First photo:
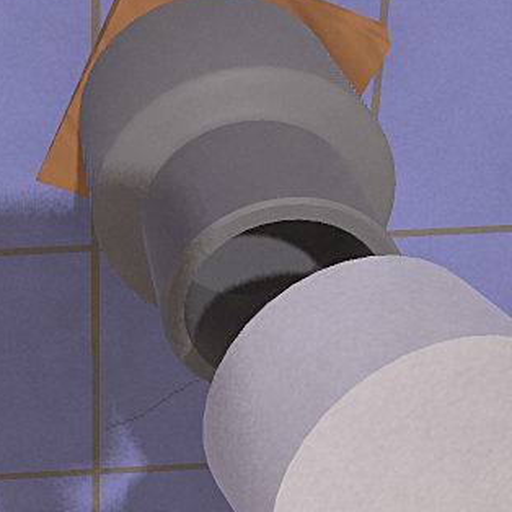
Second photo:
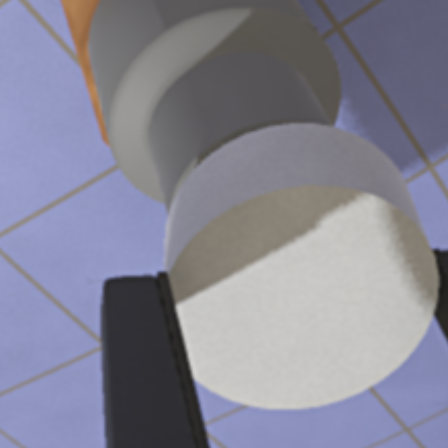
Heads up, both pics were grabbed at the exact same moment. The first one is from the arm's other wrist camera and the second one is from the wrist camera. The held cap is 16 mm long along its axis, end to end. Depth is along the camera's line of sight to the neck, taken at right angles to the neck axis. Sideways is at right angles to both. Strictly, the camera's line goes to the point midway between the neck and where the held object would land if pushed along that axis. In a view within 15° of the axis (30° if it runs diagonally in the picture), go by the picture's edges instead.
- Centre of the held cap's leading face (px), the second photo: [290, 236]
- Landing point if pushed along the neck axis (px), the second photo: [265, 178]
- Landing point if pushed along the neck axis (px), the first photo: [317, 322]
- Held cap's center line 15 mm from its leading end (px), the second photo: [301, 304]
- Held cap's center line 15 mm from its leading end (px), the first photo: [434, 489]
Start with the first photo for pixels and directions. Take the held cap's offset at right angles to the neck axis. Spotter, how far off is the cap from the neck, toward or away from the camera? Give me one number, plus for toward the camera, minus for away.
-3.9 mm
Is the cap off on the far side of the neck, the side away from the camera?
Yes
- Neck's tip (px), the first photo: [285, 305]
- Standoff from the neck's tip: 13.0 mm
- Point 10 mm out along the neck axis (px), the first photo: [307, 361]
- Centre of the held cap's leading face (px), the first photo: [350, 396]
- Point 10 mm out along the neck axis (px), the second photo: [283, 247]
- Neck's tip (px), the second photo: [265, 203]
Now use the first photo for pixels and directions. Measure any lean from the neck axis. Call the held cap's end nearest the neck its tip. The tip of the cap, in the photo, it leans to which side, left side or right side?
left
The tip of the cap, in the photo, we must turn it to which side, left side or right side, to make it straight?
right
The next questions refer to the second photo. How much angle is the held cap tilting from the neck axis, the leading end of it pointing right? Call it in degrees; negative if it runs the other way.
+8
